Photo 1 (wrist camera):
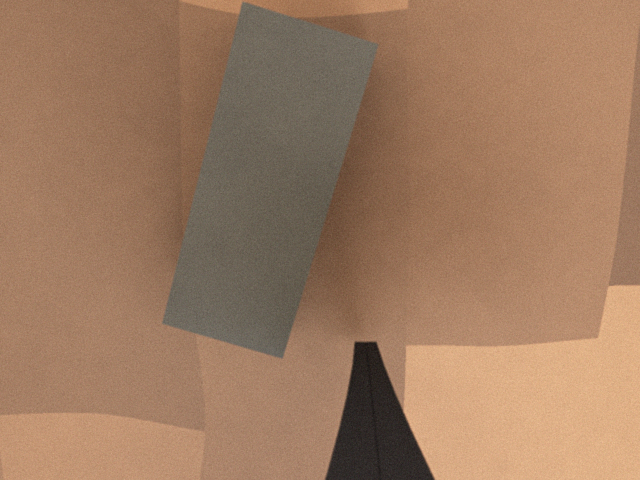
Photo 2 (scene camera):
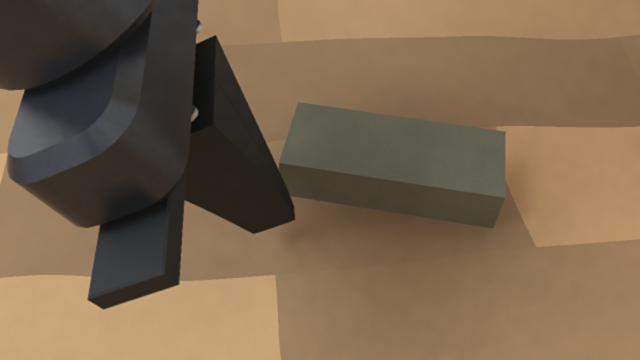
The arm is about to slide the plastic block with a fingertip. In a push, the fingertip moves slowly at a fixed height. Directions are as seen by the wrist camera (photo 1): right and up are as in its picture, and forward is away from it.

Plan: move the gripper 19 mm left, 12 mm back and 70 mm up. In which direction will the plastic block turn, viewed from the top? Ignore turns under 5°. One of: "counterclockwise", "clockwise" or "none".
counterclockwise
